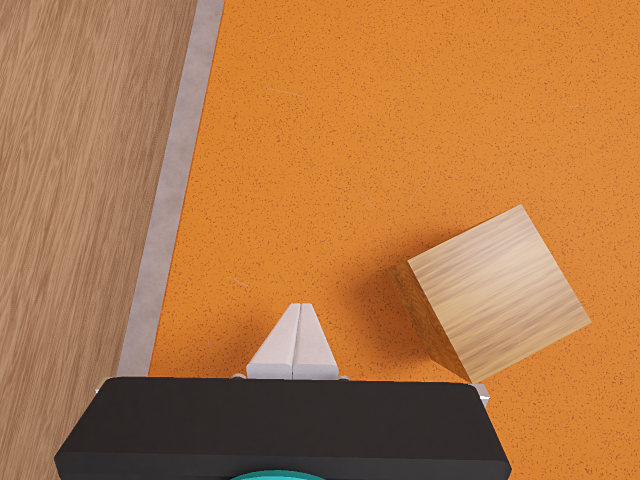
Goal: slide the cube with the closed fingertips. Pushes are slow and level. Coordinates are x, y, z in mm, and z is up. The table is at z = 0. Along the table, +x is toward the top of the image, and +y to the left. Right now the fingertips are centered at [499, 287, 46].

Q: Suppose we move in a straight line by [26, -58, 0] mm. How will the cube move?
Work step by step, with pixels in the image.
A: The push goes from [301, 313] to [423, 259].
In the image, it goes mostly right.
The center of mass is at [470, 291]. Projected to the push's height, it's at [484, 291].
The push's line passes above the center of mass.
Pushing right, above the center of mass, turns it clockwise.
Answer: It slides, and turns clockwise by about 15° (seen from above).

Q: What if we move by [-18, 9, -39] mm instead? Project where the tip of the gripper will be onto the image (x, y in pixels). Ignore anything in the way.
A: [288, 341]

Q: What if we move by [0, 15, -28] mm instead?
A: [277, 309]

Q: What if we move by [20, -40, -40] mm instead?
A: [373, 276]

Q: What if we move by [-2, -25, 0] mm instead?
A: [355, 317]

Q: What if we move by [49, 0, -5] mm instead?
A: [302, 214]

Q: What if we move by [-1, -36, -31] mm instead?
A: [369, 311]

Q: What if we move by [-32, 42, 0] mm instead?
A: [208, 383]
